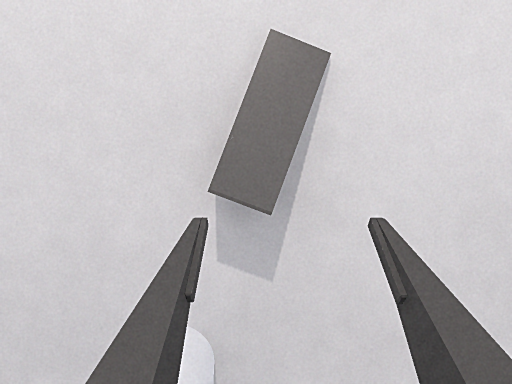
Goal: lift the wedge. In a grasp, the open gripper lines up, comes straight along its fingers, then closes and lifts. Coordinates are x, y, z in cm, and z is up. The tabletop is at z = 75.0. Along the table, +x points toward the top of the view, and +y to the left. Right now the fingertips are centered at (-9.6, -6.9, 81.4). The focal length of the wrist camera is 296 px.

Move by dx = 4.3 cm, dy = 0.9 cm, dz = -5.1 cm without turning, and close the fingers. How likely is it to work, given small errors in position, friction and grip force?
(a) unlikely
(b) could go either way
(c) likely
b
